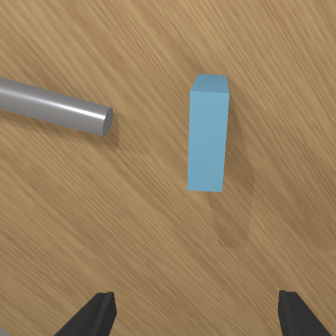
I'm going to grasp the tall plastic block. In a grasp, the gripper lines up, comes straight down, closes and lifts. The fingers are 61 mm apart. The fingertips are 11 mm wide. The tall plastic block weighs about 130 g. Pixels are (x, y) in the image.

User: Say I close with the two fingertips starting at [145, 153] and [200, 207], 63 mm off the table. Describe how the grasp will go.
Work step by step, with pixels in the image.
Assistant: Way in: clear.
Between the pads: nothing. They close 8 mm to the side of it.
Answer: The fingers miss it, and close on air.
